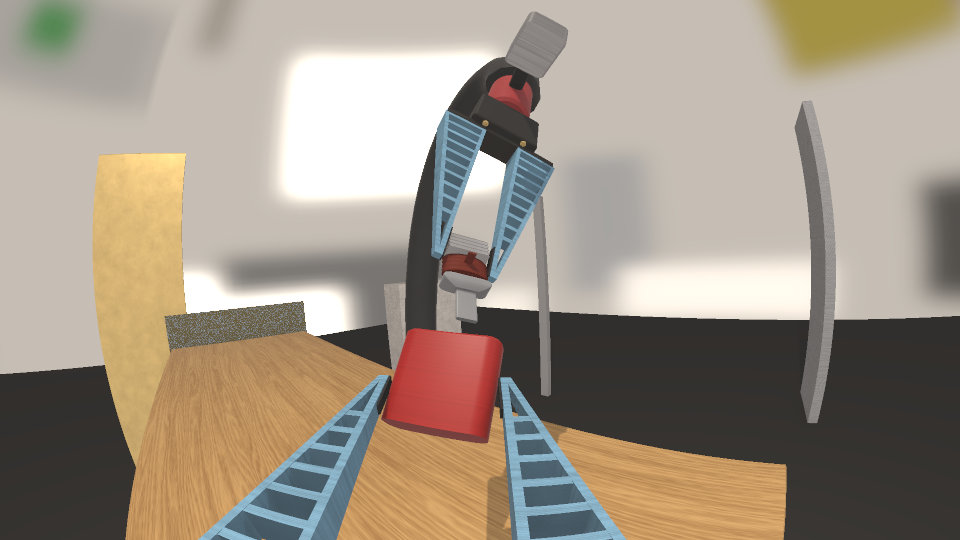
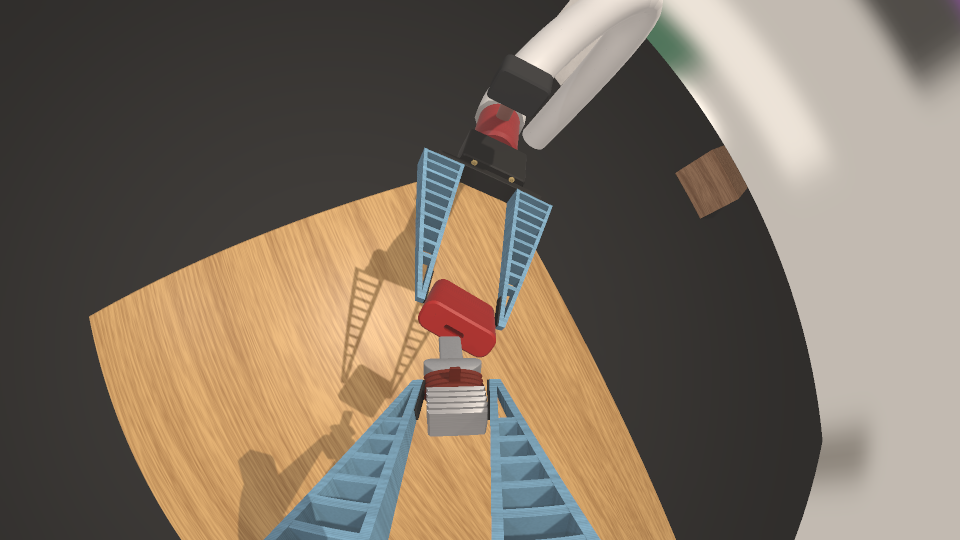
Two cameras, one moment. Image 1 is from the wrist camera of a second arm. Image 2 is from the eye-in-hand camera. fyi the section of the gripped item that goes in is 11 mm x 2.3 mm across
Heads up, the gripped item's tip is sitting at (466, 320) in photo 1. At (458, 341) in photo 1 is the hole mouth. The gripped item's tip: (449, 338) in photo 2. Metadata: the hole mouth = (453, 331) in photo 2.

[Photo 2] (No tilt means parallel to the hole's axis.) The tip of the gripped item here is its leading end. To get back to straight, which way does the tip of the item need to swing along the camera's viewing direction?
Away from the camera
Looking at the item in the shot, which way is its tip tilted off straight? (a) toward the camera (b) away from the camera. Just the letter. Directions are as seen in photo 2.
a
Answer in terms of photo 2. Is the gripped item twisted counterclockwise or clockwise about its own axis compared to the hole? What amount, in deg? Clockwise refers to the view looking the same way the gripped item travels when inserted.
counterclockwise, 28 deg
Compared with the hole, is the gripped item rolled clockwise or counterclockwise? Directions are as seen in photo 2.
counterclockwise
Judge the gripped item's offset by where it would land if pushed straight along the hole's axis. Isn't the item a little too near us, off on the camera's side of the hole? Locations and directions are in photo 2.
Yes
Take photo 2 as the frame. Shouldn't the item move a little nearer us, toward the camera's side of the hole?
No
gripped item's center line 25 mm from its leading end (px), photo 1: (465, 282)
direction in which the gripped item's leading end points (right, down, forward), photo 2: [-0.13, -0.46, 0.88]
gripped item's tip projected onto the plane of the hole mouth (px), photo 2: (451, 329)
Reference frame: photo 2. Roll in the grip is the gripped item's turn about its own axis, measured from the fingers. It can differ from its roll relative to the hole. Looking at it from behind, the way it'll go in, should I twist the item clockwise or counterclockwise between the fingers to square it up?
counterclockwise
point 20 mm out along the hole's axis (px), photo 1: (466, 305)
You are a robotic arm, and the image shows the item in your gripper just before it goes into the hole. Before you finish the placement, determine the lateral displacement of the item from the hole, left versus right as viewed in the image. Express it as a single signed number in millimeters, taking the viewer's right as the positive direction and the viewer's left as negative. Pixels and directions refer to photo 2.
-1 mm
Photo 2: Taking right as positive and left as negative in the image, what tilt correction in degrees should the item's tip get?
11°
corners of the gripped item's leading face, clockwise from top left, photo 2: (439, 336), (459, 336), (459, 339), (439, 339)
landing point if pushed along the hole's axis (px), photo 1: (461, 341)
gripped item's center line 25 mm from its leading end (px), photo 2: (452, 372)
